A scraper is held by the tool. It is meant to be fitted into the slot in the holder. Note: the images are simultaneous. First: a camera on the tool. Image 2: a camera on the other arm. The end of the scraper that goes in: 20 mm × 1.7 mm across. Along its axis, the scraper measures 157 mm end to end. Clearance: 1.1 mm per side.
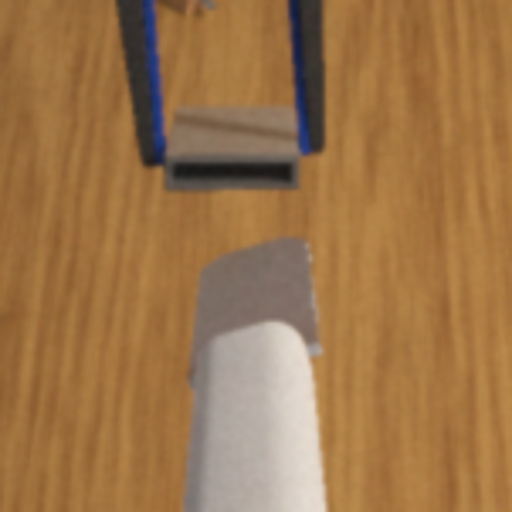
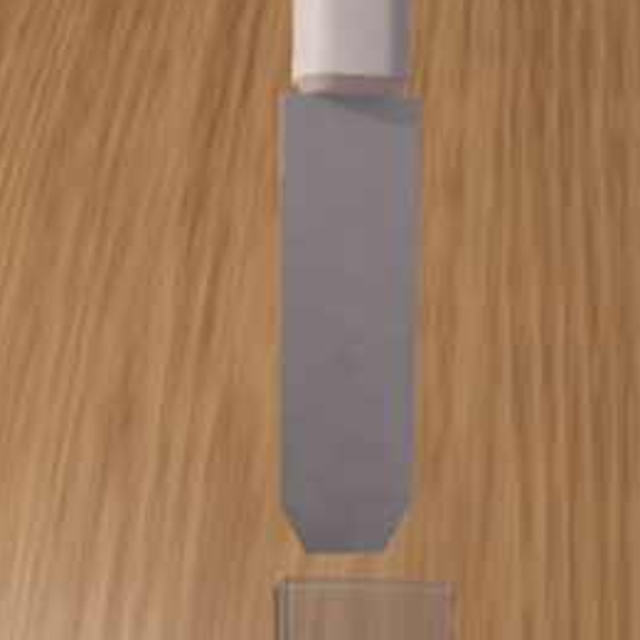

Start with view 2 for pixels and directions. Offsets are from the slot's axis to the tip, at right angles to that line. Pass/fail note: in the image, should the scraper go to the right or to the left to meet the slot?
To the right
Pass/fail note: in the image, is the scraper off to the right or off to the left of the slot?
Off to the left
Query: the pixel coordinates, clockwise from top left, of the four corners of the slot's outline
(288, 576), (445, 580), (445, 587), (284, 582)
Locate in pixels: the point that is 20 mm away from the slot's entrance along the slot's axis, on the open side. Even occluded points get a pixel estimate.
(367, 438)
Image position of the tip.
(344, 552)
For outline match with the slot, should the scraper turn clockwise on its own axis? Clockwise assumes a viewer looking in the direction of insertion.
Yes
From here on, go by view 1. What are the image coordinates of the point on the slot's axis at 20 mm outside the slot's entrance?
(230, 198)
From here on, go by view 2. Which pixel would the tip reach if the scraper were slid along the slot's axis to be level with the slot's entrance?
(344, 559)
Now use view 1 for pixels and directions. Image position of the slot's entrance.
(231, 173)
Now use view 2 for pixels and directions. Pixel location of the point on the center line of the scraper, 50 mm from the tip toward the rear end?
(348, 216)
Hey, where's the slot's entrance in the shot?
(365, 581)
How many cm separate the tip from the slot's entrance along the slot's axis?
0.10 cm
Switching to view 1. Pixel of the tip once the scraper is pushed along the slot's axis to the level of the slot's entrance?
(254, 246)
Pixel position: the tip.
(254, 247)
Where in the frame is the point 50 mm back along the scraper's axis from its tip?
(254, 329)
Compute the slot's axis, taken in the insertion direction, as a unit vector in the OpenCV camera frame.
[-0.01, -0.44, 0.90]
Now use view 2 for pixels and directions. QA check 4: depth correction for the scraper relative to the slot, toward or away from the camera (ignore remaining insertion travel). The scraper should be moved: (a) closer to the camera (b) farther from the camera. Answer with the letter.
a
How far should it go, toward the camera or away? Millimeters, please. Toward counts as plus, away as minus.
+14.2 mm
